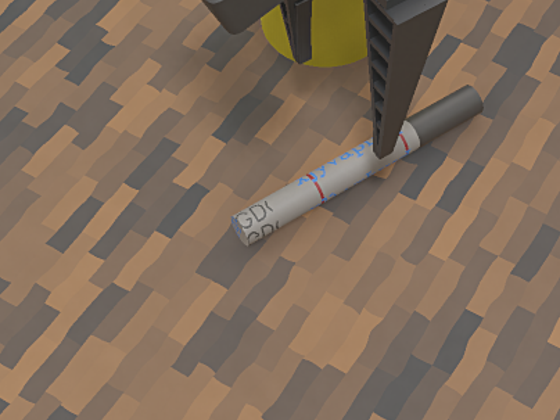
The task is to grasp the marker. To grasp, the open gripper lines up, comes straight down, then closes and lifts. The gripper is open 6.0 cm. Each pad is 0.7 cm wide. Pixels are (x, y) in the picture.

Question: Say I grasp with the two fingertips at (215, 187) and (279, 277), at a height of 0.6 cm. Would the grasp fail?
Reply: No
